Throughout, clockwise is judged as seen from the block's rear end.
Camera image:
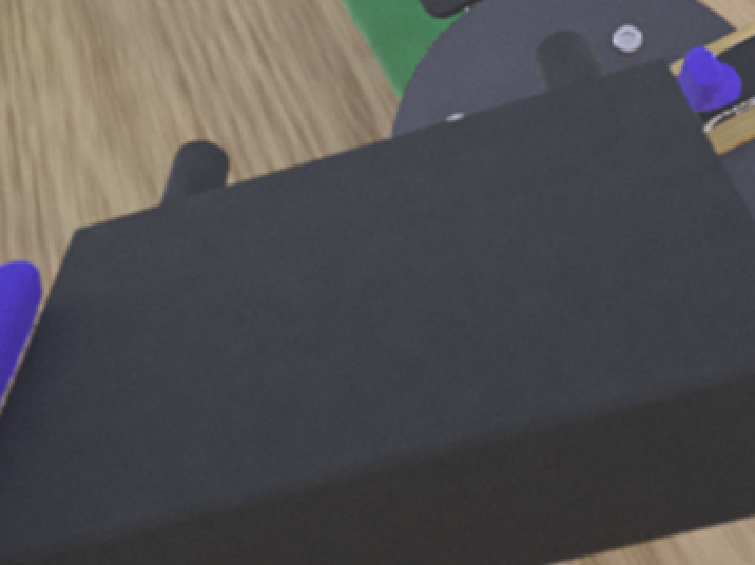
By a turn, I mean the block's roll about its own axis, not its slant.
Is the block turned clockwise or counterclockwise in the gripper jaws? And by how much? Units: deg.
counterclockwise, 18°
